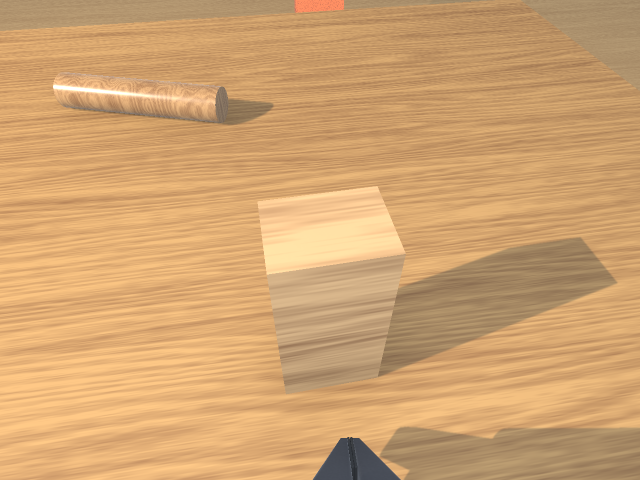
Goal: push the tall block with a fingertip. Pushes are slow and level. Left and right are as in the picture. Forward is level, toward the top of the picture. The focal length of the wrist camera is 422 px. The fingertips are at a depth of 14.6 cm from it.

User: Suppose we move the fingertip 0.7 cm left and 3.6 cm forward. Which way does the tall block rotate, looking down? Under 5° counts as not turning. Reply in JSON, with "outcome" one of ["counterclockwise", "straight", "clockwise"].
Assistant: {"outcome": "straight"}
